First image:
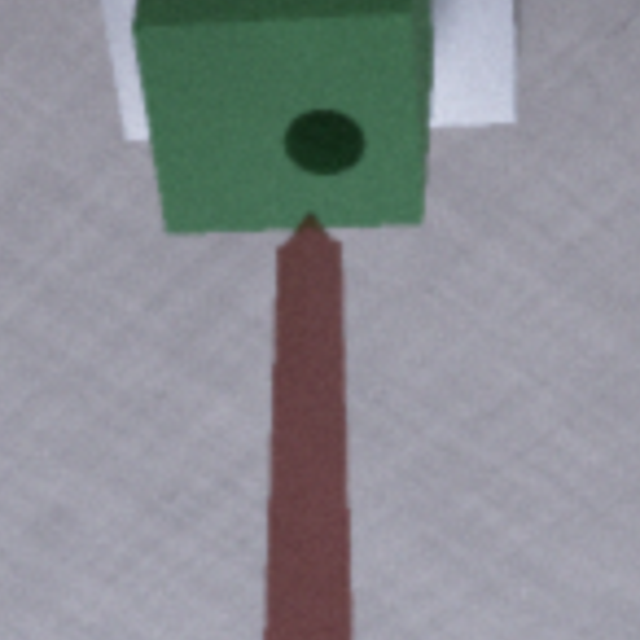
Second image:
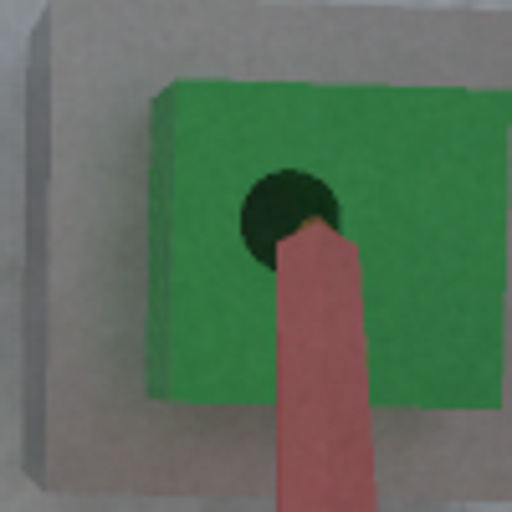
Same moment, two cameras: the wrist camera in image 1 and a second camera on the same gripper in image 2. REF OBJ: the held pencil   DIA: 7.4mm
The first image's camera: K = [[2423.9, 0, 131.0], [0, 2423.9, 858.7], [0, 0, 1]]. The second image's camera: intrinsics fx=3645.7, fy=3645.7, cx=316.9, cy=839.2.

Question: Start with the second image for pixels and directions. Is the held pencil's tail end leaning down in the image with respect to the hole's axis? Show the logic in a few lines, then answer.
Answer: Leading end at (314, 218)
50 mm back along its center line: (322, 435)
If it were straight, that would be at (402, 197)
The difference has a component of 237.7 px down in the image
At about 14.66 px/mm, that's 237.7 / 14.66 = 16.2 mm
Its tail end leans asin(16.2 / 50) = 19° that way, so its leading end points up in the image
Answer: yes
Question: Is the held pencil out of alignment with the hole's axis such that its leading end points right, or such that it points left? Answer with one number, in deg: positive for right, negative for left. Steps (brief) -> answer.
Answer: Leading end at (314, 218)
50 mm back along its center line: (322, 435)
If it were straight, that would be at (402, 197)
The difference has a component of 73.6 px left
At about 14.39 px/mm, that's 73.6 / 14.39 = 5.1 mm
Its tail end leans asin(5.1 / 50) = 6° that way, so its leading end points right
Answer: 6
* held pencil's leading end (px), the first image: (310, 215)
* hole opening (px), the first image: (324, 142)
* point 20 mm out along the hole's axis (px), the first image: (310, 270)
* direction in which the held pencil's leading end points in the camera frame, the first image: [0.06, -0.58, 0.81]
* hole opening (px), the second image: (290, 221)
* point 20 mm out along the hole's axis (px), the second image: (319, 214)
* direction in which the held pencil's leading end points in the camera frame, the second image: [-0.01, -0.45, 0.89]
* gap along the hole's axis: 11.6 mm
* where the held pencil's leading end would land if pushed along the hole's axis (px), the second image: (298, 222)
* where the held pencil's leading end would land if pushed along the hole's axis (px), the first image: (318, 142)
